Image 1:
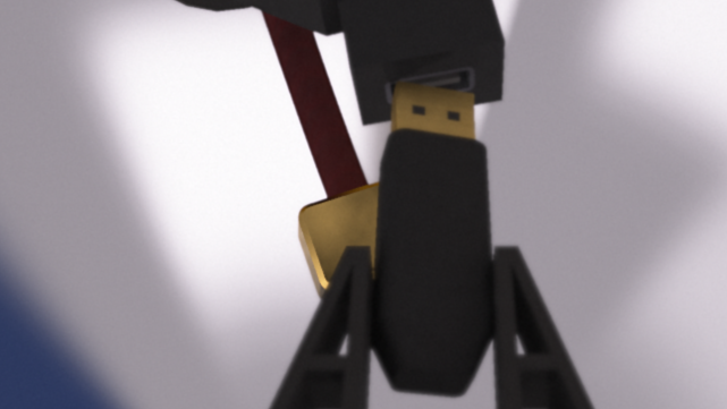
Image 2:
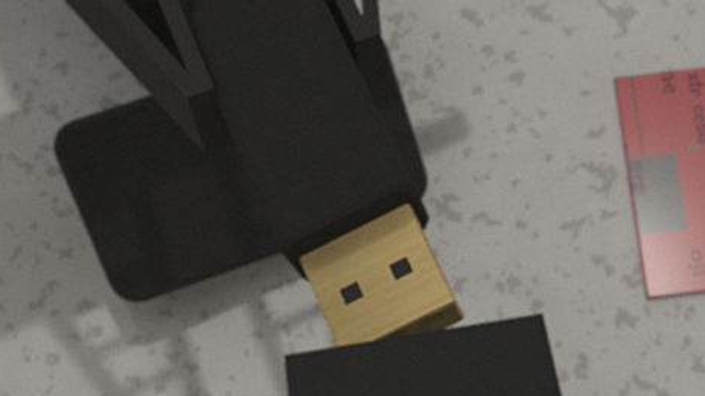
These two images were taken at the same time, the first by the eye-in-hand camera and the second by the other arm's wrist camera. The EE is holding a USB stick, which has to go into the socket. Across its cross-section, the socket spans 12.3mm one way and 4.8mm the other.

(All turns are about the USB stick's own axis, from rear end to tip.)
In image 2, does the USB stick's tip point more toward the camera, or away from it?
toward
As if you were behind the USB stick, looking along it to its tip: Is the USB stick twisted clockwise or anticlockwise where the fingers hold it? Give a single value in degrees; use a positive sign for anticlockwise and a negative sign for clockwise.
-13.2
